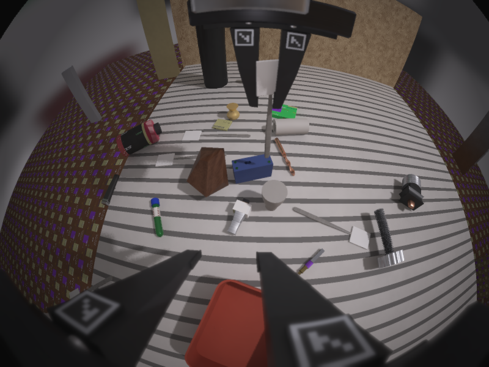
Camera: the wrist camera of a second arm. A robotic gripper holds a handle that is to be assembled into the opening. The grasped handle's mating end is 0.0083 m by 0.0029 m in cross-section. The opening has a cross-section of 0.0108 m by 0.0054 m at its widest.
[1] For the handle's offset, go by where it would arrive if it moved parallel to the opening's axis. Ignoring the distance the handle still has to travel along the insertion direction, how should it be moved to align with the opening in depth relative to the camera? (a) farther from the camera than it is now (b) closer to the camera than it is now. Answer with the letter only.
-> a

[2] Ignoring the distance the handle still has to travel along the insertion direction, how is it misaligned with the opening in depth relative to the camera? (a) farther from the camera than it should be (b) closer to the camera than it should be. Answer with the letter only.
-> b

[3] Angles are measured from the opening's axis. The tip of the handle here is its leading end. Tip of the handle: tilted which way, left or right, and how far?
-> 2° to the right

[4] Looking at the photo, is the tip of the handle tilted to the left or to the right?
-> To the right.

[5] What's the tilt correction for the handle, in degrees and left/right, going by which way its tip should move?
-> 2° left

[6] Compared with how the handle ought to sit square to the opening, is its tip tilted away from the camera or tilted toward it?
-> Away from the camera

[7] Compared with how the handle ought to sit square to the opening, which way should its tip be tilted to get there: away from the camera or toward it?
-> Toward it

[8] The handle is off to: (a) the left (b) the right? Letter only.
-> b

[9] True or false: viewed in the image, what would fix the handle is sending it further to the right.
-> False
